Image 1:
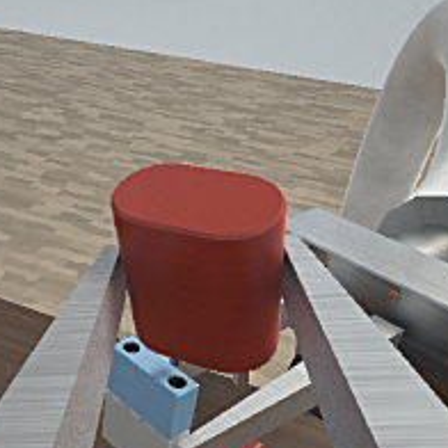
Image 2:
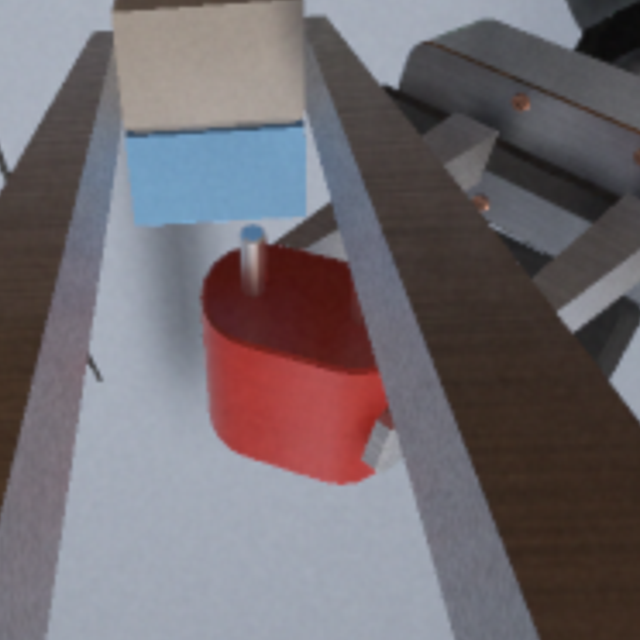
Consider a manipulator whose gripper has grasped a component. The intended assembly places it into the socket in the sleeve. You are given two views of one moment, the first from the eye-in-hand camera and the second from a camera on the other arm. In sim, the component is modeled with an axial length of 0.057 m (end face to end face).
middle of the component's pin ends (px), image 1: (208, 371)
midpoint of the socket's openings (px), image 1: (153, 364)
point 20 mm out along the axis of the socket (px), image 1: (162, 305)
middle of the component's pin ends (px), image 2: (310, 245)
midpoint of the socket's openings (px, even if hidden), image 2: (219, 208)
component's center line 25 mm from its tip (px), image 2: (304, 333)
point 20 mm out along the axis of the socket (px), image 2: (225, 304)
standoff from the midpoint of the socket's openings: 3.7 mm
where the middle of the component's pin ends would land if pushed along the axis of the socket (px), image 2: (310, 226)
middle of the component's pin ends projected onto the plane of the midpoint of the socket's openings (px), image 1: (206, 381)
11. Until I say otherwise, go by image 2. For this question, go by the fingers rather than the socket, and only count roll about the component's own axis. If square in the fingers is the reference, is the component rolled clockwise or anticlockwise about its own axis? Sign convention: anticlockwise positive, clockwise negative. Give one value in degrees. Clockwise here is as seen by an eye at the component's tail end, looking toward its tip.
-24.9
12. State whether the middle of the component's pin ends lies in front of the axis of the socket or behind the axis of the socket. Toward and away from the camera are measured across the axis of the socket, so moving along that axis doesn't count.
in front
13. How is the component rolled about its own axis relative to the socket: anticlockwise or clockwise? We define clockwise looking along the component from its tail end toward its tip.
anticlockwise
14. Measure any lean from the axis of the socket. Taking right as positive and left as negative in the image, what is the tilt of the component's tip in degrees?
1.7°
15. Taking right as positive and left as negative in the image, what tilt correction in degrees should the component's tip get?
-1.7°
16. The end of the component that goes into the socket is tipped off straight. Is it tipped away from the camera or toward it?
toward
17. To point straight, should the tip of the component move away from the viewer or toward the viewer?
away
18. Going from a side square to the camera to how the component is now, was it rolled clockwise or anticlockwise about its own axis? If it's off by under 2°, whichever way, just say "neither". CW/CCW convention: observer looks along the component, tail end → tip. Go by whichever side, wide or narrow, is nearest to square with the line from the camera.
anticlockwise
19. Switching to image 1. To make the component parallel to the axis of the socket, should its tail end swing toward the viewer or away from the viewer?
away
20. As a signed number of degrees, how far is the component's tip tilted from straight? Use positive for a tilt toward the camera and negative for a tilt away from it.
-13.4°
